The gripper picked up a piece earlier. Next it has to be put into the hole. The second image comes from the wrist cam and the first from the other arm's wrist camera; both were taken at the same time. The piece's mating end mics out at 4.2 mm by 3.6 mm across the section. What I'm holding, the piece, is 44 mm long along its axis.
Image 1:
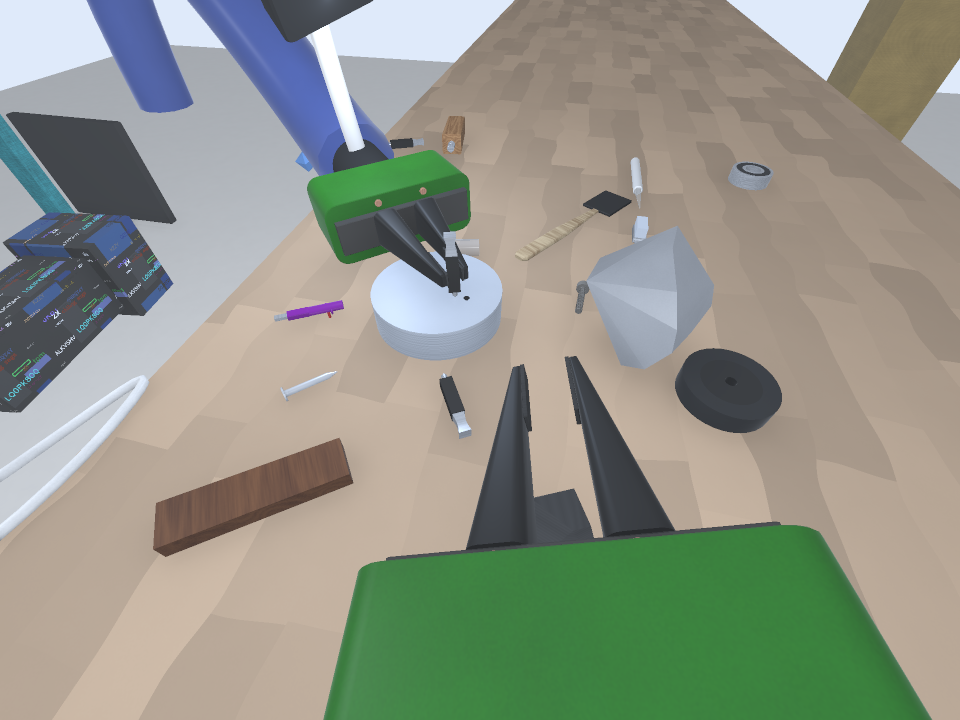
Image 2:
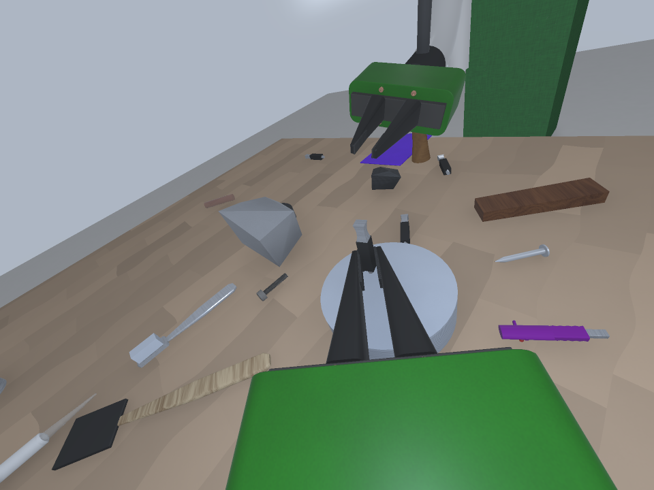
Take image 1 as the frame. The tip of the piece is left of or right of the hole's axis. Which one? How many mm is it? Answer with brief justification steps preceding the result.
Lower end at [455, 294], hole at [466, 297]
Gap along the axis ≈ 1.6 mm
Pushed straight in, it lands at [455, 296]
Its miss has a component of 11.4 px left
Scale that way ≈ 1.53 px/mm
Offset = 11.4 / 1.53 = 7.5 mm
Answer: 7.5 mm left

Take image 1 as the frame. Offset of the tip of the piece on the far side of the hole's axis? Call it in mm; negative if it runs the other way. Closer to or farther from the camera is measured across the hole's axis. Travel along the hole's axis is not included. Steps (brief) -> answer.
Image 1: lower end at [455, 294], hole at [466, 297]
Image 2: lower end at [370, 271], hole at [362, 269]
Let g be the gap along the axis, d the offset away from image 1's camera, and s the offset to the right in image 1
s ≈ -7.5 mm
In image 1 it looks 2.3 mm out along the axis: 0.78 g + 0.63 d + 0.01 s = 2.3
In image 2 it looks -2.9 mm out along the axis: 0.7 g - 0.59 d + 0.39 s = -2.9
Solving: g = 1.6 mm, d = 1.8 mm
Answer: +1.8

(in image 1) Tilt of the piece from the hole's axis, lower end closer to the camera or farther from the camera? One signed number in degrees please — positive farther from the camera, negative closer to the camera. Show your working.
If it were straight, the piece would be seen about 51° from end-on
It's seen about 52° from end-on
Its back end leans 52 - 51 = 1° farther from the camera, so its lower end points closer to the camera
Answer: -1
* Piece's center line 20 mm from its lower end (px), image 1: [452, 269]
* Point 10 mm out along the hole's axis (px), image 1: [466, 285]
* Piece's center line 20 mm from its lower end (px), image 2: [366, 251]
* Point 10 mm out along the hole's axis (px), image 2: [359, 260]
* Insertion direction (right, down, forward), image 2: [0.29, 0.73, 0.62]
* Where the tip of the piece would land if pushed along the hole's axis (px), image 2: [371, 273]
